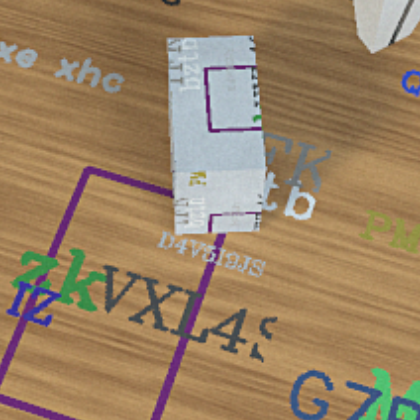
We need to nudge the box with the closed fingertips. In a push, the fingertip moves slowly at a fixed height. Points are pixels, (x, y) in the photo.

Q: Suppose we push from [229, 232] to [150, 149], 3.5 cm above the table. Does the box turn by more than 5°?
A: Yes
